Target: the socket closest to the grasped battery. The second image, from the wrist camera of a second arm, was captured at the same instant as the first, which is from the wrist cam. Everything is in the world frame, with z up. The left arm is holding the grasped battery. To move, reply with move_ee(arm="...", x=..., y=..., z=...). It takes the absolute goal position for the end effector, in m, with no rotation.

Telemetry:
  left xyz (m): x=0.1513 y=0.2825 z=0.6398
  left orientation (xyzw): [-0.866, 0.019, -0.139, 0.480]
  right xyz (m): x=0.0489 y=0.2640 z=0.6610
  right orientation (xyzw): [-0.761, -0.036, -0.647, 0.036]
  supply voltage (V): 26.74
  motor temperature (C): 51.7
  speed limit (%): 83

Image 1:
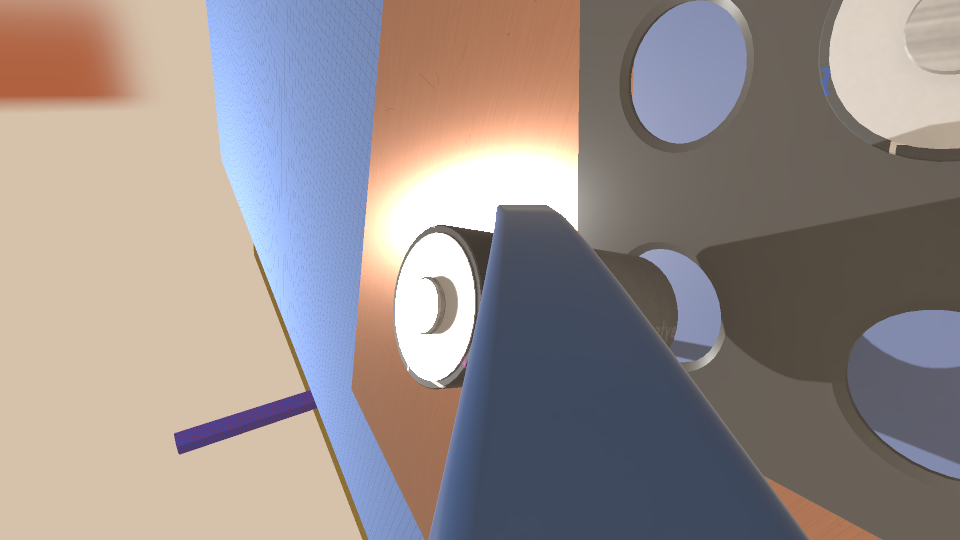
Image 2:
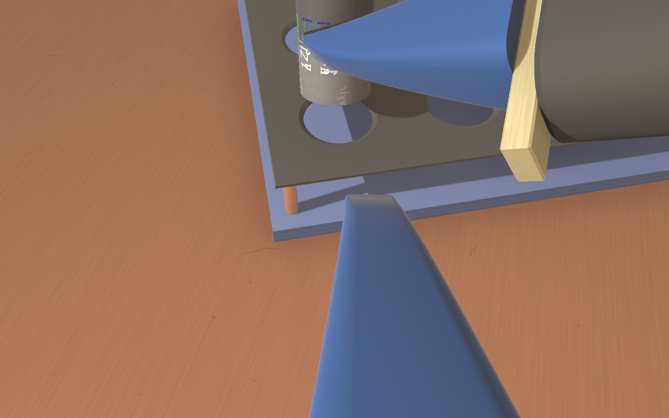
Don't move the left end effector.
move_ee(arm="left", x=0.1513, y=0.2825, z=0.6398)
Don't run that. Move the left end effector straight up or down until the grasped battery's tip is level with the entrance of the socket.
move_ee(arm="left", x=0.1513, y=0.2825, z=0.6278)
